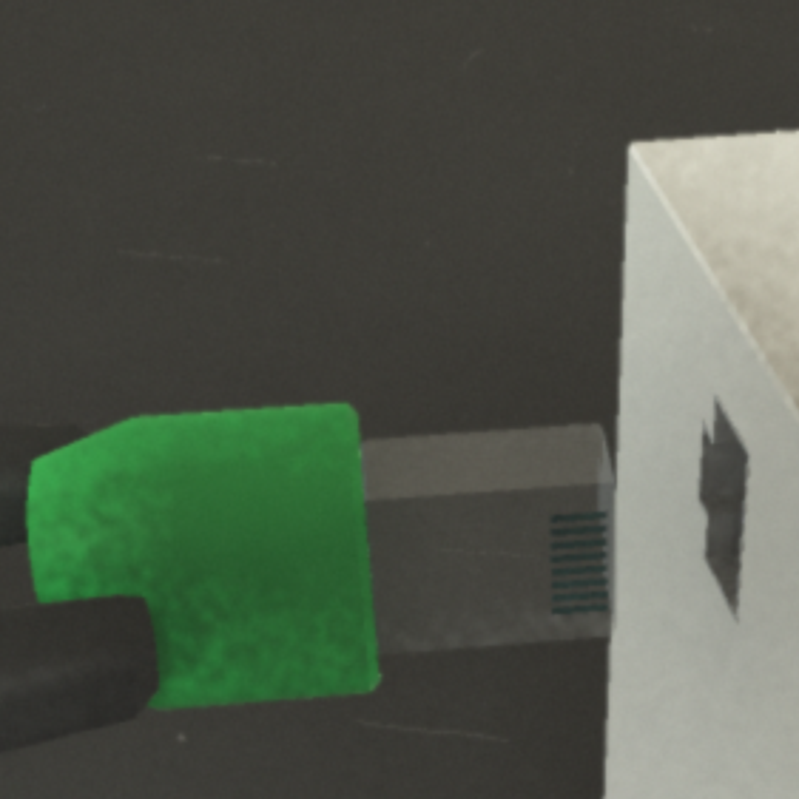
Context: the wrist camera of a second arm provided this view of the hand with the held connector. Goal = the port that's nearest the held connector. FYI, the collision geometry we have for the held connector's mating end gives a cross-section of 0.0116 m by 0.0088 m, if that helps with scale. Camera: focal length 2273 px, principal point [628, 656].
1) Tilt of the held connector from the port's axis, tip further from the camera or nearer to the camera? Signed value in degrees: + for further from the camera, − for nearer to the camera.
-7
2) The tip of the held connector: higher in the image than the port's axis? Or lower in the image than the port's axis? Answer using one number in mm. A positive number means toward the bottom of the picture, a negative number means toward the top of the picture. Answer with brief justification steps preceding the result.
Tip at [608, 530], port at [726, 508]
Gap along the axis ≈ 7.9 mm
Pushed straight in, it lands at [729, 517]
Its miss has a component of 9.2 px toward the bottom of the picture
Scale that way ≈ 15.79 px/mm
Offset = 9.2 / 15.79 = 0.6 mm
Final answer: 0.6
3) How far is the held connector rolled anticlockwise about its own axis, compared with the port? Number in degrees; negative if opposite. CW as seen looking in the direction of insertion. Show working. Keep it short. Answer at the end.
Across its tip, its midline runs from [608, 452] to [609, 604]
Matched to the port, that would run from [608, 450] to [609, 606]
So it's rolled about 2° clockwise
Final answer: -2
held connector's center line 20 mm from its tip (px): [287, 554]
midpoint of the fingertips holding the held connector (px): [129, 559]
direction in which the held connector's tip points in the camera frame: [0.99, -0.08, 0.11]
